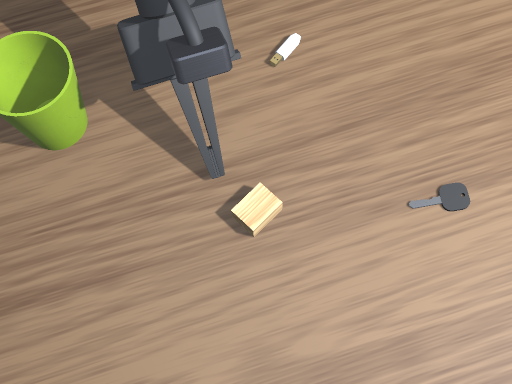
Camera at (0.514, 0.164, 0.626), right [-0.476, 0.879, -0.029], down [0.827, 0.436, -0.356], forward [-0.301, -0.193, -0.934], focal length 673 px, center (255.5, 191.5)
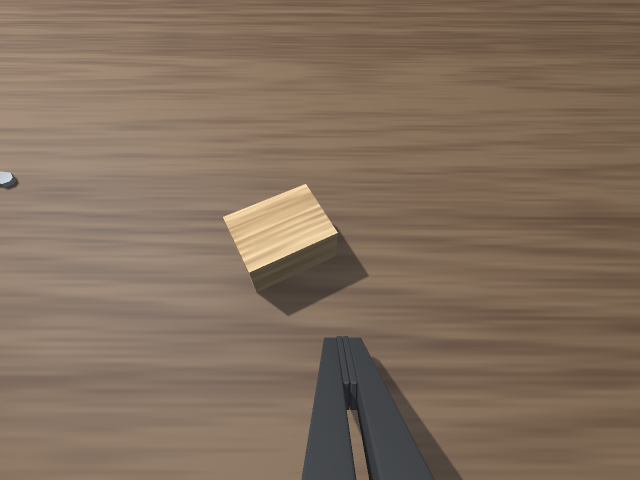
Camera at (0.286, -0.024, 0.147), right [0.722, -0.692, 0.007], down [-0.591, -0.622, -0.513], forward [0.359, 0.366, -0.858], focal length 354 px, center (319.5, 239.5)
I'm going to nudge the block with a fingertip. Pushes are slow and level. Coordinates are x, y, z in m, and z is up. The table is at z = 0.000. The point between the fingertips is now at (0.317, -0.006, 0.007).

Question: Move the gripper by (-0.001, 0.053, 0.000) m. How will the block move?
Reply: It slides, and turns clockwise by about 35° (seen from above).

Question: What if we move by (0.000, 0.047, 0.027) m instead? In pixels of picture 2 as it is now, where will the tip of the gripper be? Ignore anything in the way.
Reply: (256, 236)

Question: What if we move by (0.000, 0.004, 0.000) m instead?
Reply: (335, 340)
